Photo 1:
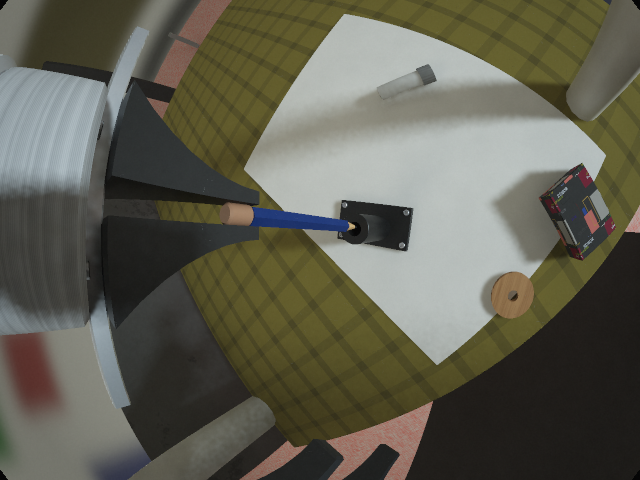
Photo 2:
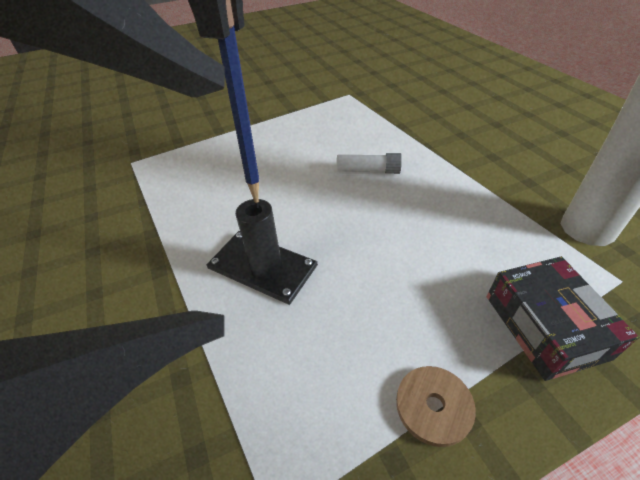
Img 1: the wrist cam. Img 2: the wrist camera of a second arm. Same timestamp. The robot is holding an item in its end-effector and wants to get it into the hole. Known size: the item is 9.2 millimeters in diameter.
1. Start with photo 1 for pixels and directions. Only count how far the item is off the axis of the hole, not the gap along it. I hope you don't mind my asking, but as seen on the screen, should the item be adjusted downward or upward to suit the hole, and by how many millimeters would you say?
Downward, 1.4 mm
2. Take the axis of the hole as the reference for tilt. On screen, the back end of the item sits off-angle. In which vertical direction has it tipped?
Up
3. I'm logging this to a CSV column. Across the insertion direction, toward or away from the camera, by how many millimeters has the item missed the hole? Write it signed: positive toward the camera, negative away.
2.6
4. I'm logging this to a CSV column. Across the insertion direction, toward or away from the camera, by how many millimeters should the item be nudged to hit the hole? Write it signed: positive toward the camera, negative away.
-2.6
